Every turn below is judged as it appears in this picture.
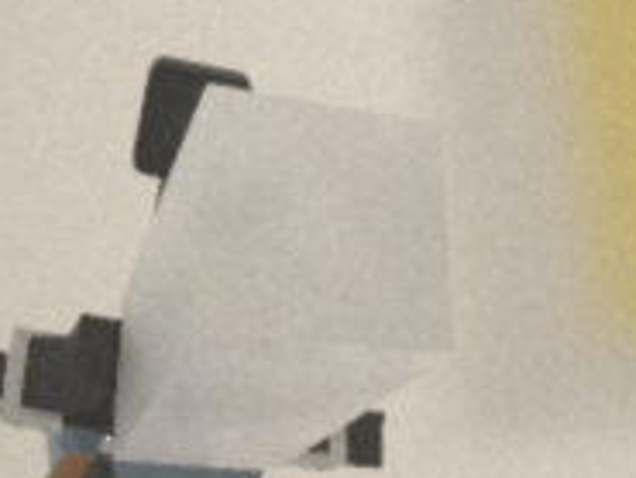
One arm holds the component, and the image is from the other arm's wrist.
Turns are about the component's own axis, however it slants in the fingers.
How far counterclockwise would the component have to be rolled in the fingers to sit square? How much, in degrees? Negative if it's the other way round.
-4
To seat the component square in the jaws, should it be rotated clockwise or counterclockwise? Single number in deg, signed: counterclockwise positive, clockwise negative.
-4
